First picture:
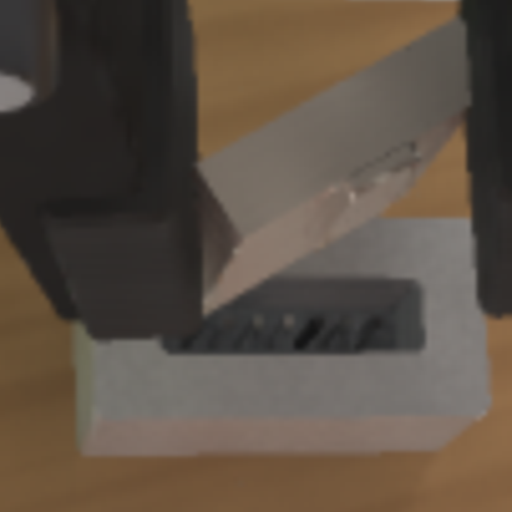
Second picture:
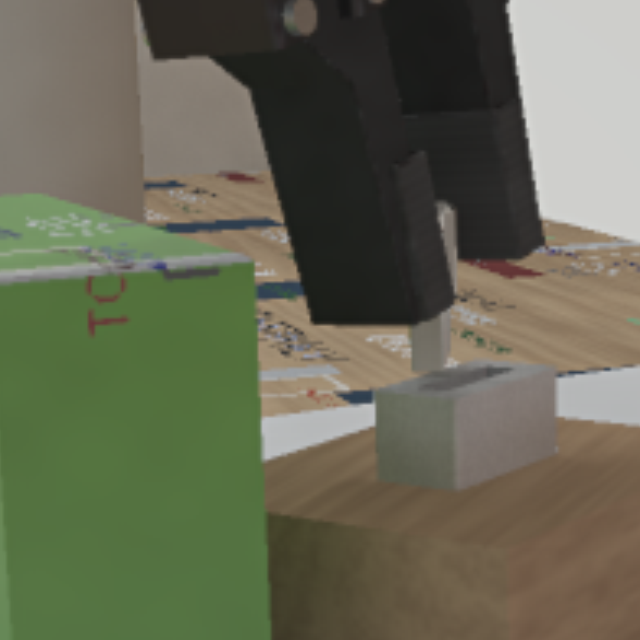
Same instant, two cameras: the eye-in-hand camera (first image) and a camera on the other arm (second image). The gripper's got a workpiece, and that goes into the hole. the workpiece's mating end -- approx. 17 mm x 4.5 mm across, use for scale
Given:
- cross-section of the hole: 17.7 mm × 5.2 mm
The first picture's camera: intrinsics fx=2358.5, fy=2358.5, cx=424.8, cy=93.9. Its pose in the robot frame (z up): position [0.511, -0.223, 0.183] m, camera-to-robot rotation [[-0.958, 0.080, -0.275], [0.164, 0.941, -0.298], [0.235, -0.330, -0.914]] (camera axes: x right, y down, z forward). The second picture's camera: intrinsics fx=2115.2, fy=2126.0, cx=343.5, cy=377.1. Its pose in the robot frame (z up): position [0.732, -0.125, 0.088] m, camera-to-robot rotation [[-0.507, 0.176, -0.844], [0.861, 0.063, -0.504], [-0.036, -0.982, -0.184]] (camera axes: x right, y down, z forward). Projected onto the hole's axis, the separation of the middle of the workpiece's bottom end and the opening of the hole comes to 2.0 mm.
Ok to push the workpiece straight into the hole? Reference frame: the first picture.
No. Roll the workpiece 31° clockwise, as seen from its back end. Move the workpiece 0.001 m right and 0.005 m down in the image. Then slide it straight in.

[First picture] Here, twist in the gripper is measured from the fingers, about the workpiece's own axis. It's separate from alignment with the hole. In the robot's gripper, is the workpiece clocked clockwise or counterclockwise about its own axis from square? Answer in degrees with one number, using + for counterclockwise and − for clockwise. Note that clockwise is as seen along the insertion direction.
31
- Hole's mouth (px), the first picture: (293, 315)
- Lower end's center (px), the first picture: (286, 227)
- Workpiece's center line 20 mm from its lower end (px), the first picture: (348, 131)
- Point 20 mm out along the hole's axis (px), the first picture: (356, 230)
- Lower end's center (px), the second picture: (431, 361)
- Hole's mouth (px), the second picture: (467, 378)
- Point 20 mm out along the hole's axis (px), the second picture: (463, 232)
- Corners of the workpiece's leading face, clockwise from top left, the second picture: (419, 351), (451, 350), (444, 372), (411, 373)
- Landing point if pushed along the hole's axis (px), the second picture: (432, 375)
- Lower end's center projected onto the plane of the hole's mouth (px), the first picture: (281, 235)

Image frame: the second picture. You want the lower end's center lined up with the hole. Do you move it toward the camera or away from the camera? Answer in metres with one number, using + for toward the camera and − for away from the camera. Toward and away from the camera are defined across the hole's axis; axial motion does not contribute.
0.003

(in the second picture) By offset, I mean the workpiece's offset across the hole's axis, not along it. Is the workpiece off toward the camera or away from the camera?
away from the camera
